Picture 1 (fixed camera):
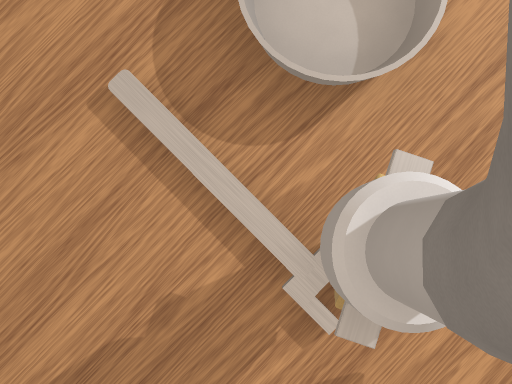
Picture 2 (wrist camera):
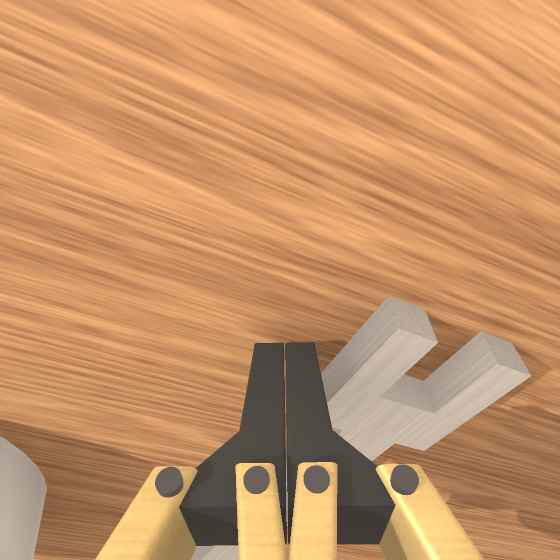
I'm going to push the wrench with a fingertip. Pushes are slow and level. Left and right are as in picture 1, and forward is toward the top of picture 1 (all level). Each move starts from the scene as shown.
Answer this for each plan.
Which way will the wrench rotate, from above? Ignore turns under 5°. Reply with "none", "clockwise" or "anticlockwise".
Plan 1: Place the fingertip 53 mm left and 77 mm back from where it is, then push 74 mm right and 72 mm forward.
anticlockwise
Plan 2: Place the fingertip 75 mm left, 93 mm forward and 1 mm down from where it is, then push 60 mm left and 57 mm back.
anticlockwise
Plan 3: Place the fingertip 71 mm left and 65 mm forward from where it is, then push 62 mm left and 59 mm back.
anticlockwise
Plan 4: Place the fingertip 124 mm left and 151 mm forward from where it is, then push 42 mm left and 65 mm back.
anticlockwise
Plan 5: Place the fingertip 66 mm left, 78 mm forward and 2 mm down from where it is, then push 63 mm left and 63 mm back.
anticlockwise
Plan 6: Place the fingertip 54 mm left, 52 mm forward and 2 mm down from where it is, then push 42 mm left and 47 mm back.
anticlockwise
